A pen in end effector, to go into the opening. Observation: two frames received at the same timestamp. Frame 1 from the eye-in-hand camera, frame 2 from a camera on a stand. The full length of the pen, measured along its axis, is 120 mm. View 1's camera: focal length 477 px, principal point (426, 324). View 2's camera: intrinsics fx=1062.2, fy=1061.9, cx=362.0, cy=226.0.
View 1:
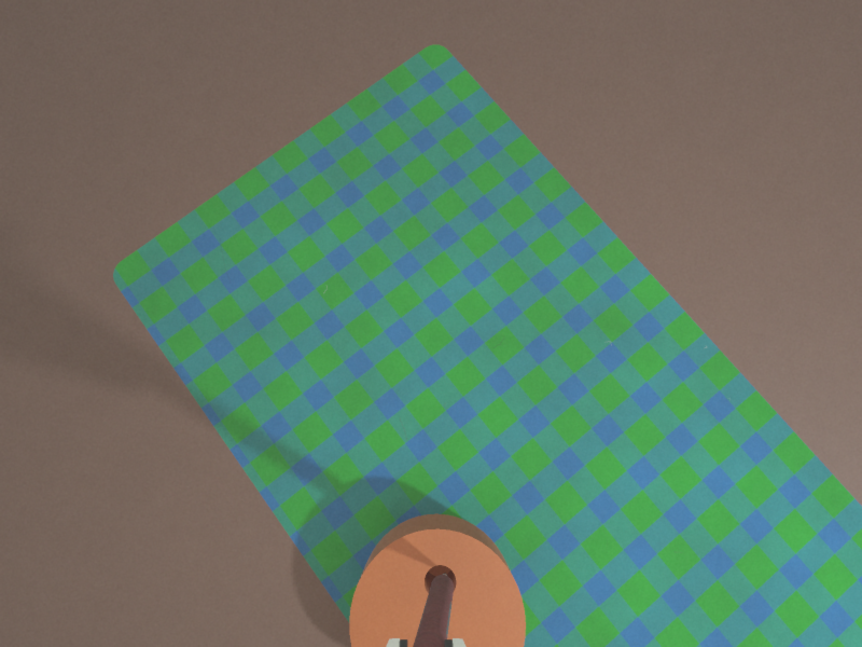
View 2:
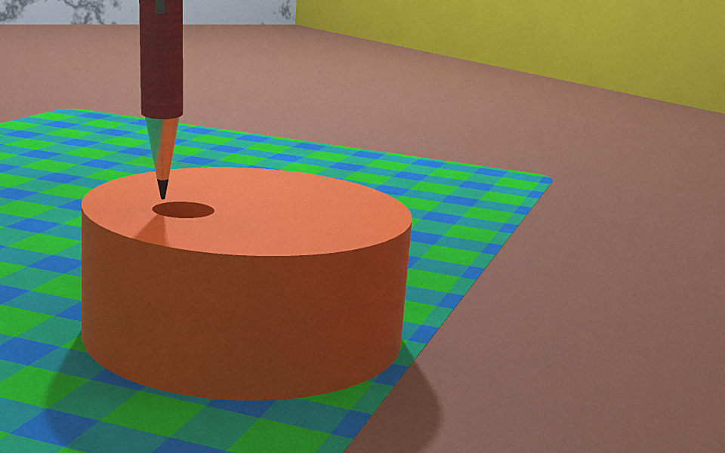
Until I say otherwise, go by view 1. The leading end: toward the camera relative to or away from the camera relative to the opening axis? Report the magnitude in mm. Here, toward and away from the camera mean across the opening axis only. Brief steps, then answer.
View 1: leading end at (445, 573), opening at (440, 582)
View 2: leading end at (163, 198), opening at (183, 209)
Let g be the gap along the axis, d the offset away from view 1's camera, and s the offset to the right in view 1
s ≈ 2.7 mm
In view 1 it looks -3.4 mm out along the axis: 0.31 g + 0.95 d - 0.02 s = -3.4
In view 2 it looks 2.6 mm out along the axis: 0.96 g + 0.13 d + 0.24 s = 2.6
Solving: g = 2.6 mm, d = -4.4 mm
Final answer: toward, 4.4 mm

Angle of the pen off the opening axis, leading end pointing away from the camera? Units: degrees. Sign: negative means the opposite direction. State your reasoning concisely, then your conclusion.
Leading end at (445, 573)
50 mm back along its center line: (438, 607)
If it were straight, that would be at (449, 617)
The difference has a component of 10.5 px toward the camera
At about 2.85 px/mm, that's 10.5 / 2.85 = 3.7 mm
Its tail end leans asin(3.7 / 50) = 4° that way, so its leading end points away from the camera
Final answer: 4

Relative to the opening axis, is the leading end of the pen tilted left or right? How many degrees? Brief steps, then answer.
Leading end at (445, 573)
50 mm back along its center line: (438, 607)
If it were straight, that would be at (449, 617)
The difference has a component of 10.4 px left
At about 2.61 px/mm, that's 10.4 / 2.61 = 4.0 mm
Its tail end leans asin(4.0 / 50) = 5° that way, so its leading end points right
Final answer: right, 5 degrees

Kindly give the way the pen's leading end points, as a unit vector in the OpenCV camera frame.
[0.09, 0.24, 0.97]

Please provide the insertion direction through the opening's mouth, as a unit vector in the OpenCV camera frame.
[0.01, 0.18, 0.98]

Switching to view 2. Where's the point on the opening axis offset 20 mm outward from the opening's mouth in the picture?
(185, 132)

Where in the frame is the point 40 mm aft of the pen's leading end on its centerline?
(161, 41)

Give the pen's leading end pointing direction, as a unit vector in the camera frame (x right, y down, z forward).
[-0.06, 0.92, 0.38]

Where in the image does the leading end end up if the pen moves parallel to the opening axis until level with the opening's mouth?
(162, 208)

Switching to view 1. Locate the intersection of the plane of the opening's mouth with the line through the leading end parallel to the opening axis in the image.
(445, 572)

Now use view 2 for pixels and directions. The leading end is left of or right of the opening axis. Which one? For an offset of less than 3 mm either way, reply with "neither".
left

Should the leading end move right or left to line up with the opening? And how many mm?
right, 5.2 mm
